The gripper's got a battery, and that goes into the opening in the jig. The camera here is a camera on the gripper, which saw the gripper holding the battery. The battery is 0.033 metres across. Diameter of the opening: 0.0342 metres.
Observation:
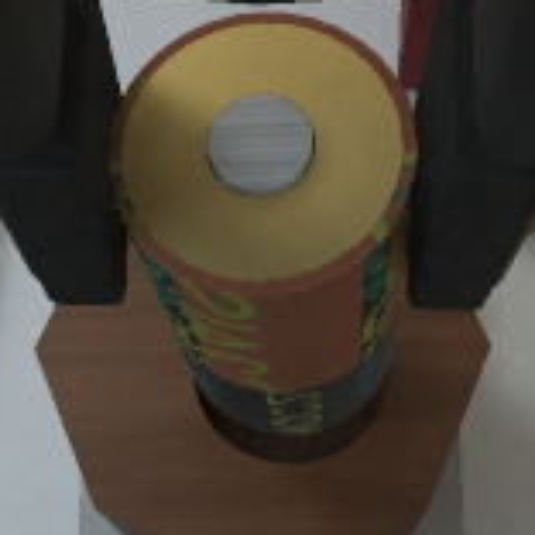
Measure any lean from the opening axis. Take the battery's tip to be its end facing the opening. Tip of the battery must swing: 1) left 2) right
1
